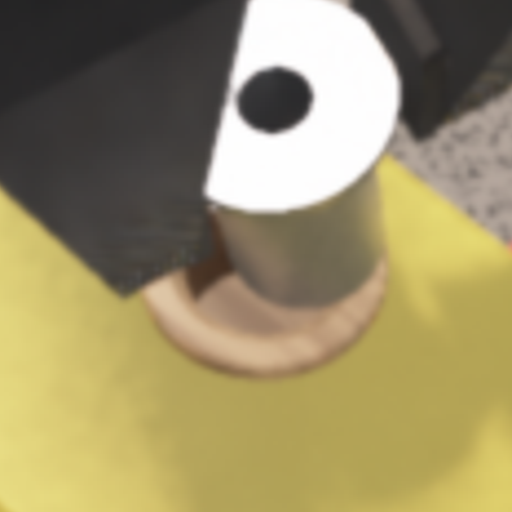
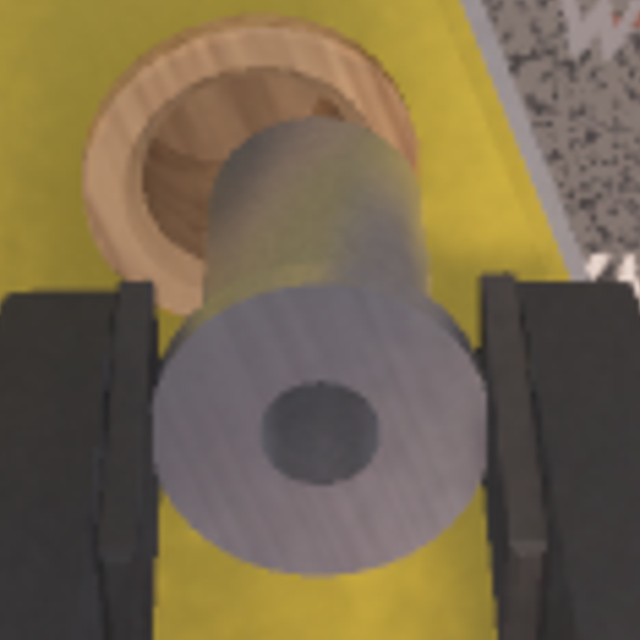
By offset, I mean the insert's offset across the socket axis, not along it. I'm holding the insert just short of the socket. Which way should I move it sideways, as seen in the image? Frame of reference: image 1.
Left.
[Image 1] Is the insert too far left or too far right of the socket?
right
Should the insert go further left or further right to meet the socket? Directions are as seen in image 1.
left
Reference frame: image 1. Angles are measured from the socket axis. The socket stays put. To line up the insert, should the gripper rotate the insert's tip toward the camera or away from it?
Rotate the tip 3° toward the camera.
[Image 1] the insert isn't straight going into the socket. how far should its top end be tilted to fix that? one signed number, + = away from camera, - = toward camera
+3°
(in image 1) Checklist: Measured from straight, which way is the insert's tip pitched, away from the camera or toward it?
The tip is pitched 3° away from the camera.
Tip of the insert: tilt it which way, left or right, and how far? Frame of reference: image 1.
8° to the left
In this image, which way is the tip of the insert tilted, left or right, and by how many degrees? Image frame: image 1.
Right, 8 degrees
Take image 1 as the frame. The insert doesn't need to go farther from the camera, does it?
No, it doesn't.
